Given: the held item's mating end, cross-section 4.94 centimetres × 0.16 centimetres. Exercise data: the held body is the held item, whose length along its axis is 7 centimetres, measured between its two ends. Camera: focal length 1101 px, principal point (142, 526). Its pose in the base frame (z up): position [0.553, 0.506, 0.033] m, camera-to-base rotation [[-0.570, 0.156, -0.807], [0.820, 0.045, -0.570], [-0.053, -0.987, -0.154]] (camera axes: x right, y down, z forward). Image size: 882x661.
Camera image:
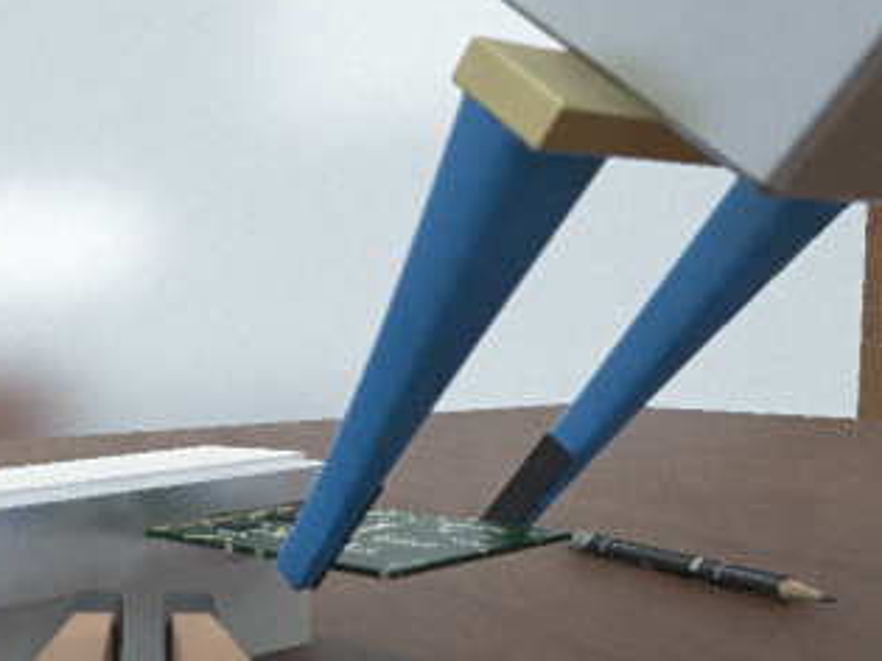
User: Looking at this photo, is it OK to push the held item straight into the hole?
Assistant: Yes. It's lined up and straight, so push it straight in.
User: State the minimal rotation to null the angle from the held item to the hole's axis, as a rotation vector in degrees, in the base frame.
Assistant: [0, 0, 0]
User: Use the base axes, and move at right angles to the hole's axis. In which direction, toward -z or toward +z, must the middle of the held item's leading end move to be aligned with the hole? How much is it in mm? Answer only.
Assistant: 0.2 mm -z
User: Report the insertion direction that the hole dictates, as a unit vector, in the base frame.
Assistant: [-0.35, -0.94, 0.00]
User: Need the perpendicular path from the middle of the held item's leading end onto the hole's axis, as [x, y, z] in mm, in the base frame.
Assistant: [0.1, 0.0, -0.2]
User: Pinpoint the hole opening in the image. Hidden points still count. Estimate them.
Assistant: (230, 518)
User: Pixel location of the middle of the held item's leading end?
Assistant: (235, 518)
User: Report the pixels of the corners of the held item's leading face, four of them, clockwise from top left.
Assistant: (148, 528), (313, 502), (313, 509), (148, 536)
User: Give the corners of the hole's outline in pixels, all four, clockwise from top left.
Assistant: (137, 526), (311, 498), (312, 511), (138, 540)
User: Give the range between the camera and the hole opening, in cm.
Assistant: 25.3 cm
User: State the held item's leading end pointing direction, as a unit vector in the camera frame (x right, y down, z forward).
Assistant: [-0.56, -0.10, 0.82]
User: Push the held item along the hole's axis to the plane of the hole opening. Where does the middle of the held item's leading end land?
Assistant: (230, 517)
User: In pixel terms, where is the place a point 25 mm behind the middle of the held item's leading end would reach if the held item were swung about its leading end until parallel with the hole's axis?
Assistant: (311, 529)
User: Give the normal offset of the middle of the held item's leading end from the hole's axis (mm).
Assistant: 0.2
